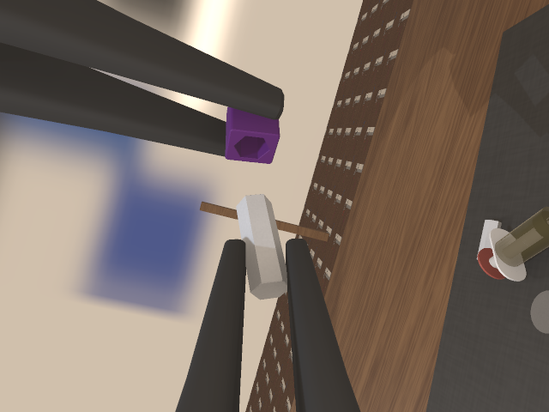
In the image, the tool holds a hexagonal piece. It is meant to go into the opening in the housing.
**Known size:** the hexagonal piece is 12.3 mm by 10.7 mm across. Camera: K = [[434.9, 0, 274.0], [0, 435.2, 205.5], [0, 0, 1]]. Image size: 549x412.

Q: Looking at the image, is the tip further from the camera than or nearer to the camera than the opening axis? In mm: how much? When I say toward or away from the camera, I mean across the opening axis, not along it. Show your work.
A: Tip at (253, 204), opening at (251, 148)
Gap along the axis ≈ 22.0 mm
Pushed straight in, it lands at (252, 156)
Its miss has a component of 7.9 px further from the camera
Scale that way ≈ 1.84 px/mm
Offset = 7.9 / 1.84 = 4.3 mm
=> Further, 4.3 mm

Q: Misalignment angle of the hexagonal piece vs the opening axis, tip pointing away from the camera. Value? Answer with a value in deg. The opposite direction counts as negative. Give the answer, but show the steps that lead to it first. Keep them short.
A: Tip at (253, 204)
30 mm back along its center line: (269, 281)
If it were straight, that would be at (255, 284)
The difference has a component of 2.3 px nearer to the camera
At about 1.42 px/mm, that's 2.3 / 1.42 = 1.6 mm
Its rear end leans asin(1.6 / 30) = 3° that way, so its tip points further from the camera
=> +3

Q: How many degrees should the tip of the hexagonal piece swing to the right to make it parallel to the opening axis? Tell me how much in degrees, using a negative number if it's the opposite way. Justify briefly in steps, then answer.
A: Tip at (253, 204)
30 mm back along its center line: (269, 281)
If it were straight, that would be at (255, 284)
The difference has a component of 13.7 px to the right
At about 3.3 px/mm, that's 13.7 / 3.3 = 4.2 mm
Its rear end leans asin(4.2 / 30) = 8° that way, so its tip points to the left
=> +8

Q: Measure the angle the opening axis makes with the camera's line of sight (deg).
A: 47 degrees
